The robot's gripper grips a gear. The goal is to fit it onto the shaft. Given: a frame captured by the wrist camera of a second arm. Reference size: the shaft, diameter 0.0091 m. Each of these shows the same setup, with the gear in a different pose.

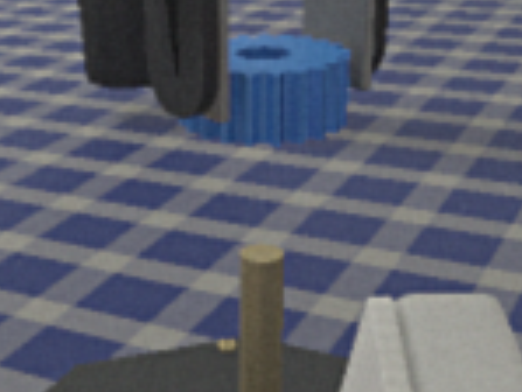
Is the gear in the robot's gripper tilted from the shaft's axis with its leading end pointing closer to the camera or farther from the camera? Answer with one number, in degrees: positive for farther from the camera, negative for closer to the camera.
0.0
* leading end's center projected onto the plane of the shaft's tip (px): (262, 252)

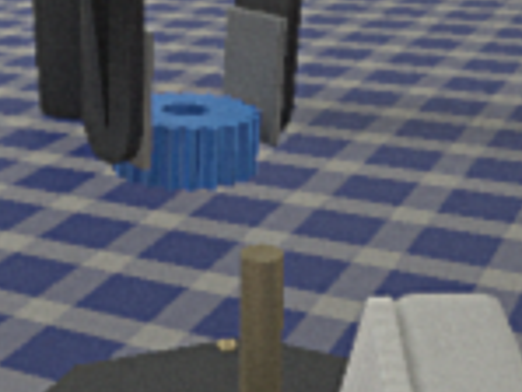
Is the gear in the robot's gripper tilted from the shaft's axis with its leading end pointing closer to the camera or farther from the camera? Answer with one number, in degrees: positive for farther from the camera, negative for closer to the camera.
-2.3
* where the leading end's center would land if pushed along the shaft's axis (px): (185, 214)

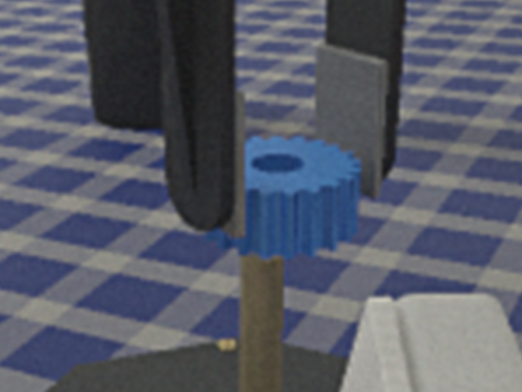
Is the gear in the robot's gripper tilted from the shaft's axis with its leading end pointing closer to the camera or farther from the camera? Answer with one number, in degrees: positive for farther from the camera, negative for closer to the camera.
+1.3
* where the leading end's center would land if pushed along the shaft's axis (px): (276, 253)

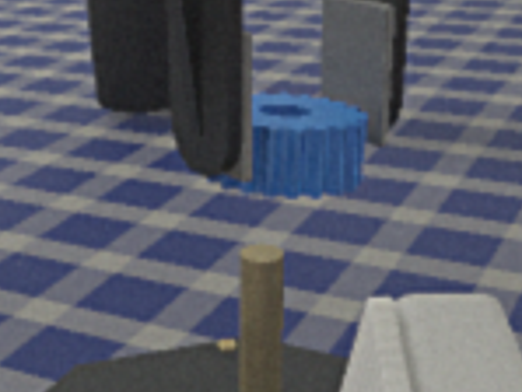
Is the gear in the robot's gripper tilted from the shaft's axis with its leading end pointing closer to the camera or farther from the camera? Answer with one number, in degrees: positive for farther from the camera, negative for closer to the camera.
-4.0
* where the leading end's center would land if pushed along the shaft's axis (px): (278, 248)

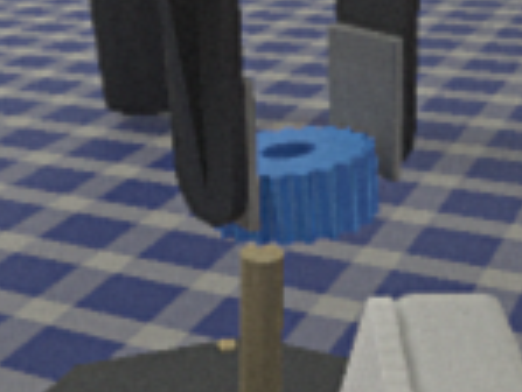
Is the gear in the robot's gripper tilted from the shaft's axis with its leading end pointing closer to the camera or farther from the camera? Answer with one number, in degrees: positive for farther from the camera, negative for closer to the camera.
-2.2
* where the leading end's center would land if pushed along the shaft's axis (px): (294, 268)

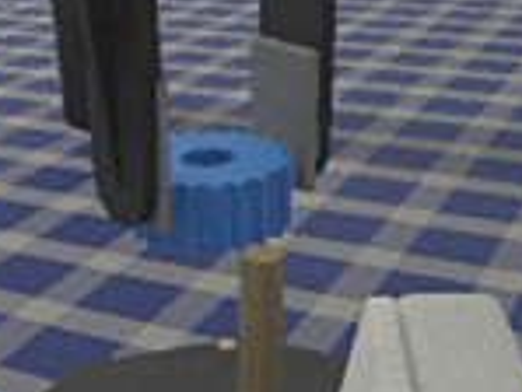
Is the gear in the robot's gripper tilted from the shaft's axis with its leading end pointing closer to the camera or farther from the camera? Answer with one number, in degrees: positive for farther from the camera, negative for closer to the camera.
+0.8
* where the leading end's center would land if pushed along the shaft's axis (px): (211, 264)

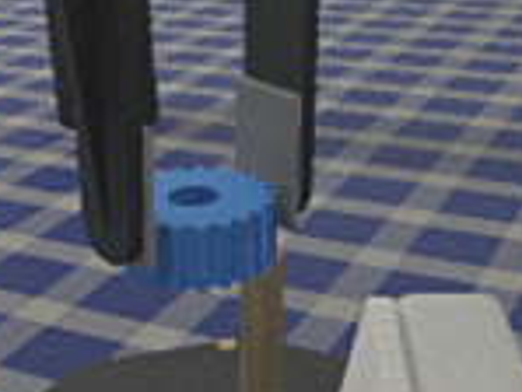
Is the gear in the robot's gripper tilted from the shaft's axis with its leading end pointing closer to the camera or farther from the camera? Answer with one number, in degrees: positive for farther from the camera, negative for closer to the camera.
+1.3
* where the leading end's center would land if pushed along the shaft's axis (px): (196, 260)

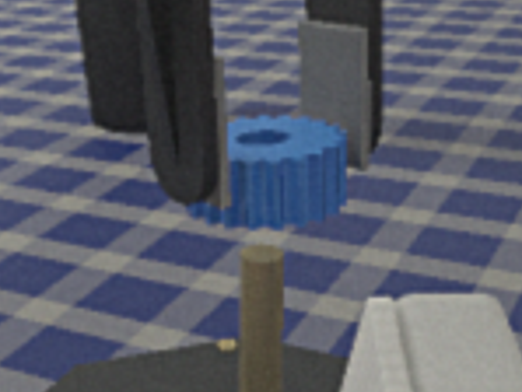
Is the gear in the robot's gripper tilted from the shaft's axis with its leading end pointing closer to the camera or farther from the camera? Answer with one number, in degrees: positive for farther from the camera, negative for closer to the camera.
-1.7
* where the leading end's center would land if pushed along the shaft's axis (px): (265, 255)
